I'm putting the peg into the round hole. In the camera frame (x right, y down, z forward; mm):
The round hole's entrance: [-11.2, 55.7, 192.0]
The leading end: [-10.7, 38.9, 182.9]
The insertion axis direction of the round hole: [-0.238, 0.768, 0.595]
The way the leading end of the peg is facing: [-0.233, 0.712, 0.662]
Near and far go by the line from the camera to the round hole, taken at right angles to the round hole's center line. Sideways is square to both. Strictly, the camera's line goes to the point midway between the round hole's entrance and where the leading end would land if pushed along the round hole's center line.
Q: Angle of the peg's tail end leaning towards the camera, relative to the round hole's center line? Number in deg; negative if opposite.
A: 5.0
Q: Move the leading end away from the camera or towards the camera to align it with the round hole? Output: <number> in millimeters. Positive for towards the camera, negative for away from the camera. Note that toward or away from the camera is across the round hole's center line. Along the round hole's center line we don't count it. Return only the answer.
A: 2
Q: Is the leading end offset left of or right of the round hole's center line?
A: left
